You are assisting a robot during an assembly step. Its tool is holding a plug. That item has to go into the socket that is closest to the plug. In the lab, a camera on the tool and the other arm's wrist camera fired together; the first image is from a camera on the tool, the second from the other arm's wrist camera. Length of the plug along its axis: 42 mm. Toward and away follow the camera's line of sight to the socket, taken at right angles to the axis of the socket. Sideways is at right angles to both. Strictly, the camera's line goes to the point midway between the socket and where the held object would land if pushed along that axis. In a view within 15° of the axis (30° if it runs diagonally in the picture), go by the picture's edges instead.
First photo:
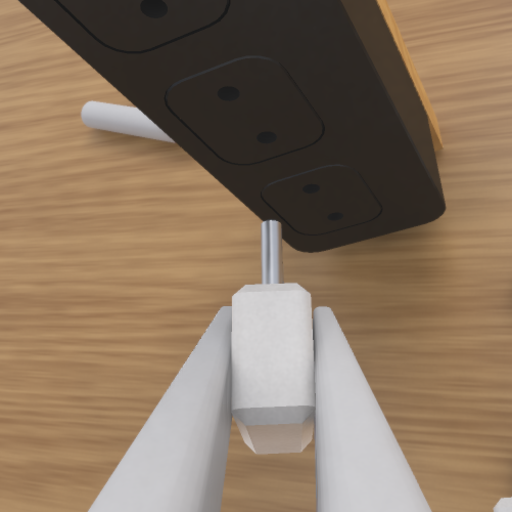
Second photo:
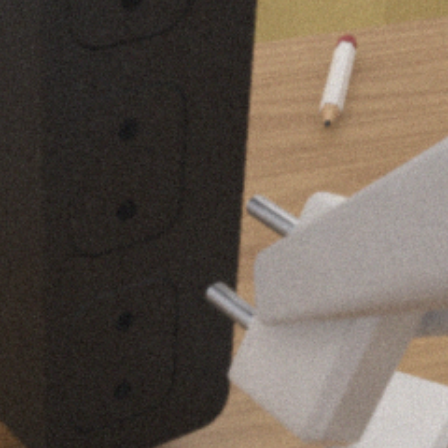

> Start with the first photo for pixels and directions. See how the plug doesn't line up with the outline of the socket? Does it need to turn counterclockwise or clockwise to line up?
counterclockwise
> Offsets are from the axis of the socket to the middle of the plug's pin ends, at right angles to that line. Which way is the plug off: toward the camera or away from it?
Away from the camera, 2.5 mm.
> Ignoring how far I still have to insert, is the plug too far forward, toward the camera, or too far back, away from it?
It's too far back.
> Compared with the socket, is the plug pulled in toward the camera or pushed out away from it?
Pushed out
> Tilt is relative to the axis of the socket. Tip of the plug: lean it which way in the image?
Left
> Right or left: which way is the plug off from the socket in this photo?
It's off to the right.
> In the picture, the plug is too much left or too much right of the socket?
Too much right
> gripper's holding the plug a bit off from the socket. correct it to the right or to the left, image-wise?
to the left
